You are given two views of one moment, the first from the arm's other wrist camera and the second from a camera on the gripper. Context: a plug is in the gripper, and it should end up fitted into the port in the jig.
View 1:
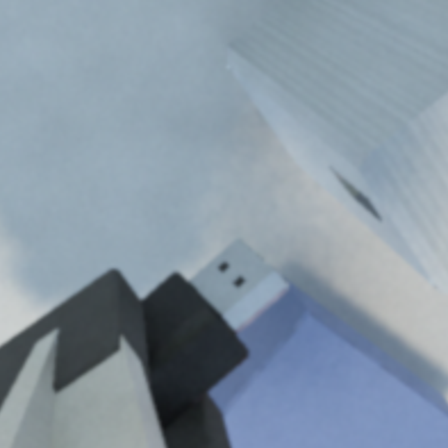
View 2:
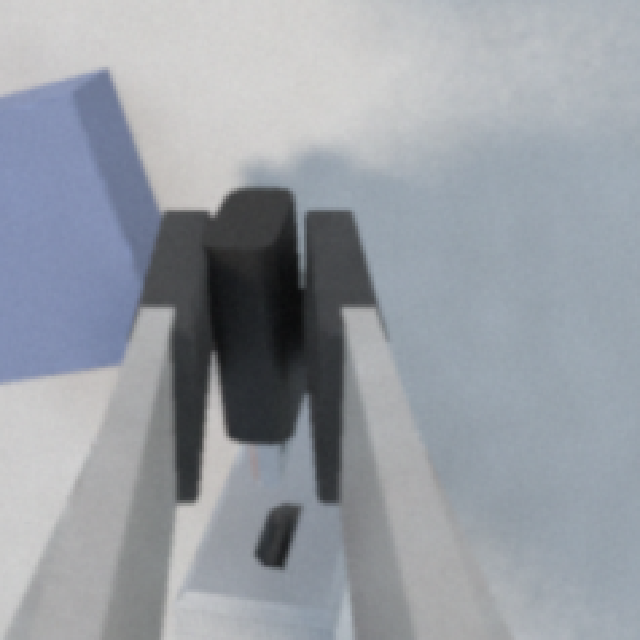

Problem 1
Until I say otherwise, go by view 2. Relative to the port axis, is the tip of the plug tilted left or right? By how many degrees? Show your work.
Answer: Tip at (274, 455)
30 mm back along its center line: (255, 279)
If it were straight, that would be at (266, 271)
The difference has a component of 10.4 px left
At about 7.55 px/mm, that's 10.4 / 7.55 = 1.4 mm
Its rear end leans asin(1.4 / 30) = 3° that way, so its tip points right
So: 3° right
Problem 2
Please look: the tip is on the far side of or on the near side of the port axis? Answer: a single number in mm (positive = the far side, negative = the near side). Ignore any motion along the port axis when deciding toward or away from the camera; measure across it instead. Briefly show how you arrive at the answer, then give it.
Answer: View 2: tip at (274, 455), port at (277, 534)
View 1: tip at (266, 264), port at (357, 195)
Let g be the gap along the axis, d the offset away from view 2's camera, and s the offset to the right in view 2
s ≈ 0.0 mm
In view 2 it looks 11.1 mm out along the axis: 0.76 g + 0.66 d = 11.1
In view 1 it looks 14.4 mm out along the axis: 0.99 g + 0.11 d - 0.03 s = 14.4
Solving: g = 14.5 mm, d = 0.1 mm
So: 0.1
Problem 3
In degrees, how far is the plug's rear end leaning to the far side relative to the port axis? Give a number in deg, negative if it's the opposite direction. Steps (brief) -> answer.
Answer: If it were straight, the plug would be seen about 53° from end-on
It's seen about 50° from end-on
Its rear end leans 53 - 50 = 3° to the near side, so its tip points to the far side
So: -3
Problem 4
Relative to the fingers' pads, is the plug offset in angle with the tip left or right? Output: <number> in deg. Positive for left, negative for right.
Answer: -5
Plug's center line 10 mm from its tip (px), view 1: (207, 315)
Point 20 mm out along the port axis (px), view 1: (232, 291)
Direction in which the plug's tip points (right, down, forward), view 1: [0.75, -0.65, -0.06]
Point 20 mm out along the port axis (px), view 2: (272, 425)
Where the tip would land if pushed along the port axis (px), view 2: (277, 532)
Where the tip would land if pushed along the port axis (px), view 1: (356, 195)
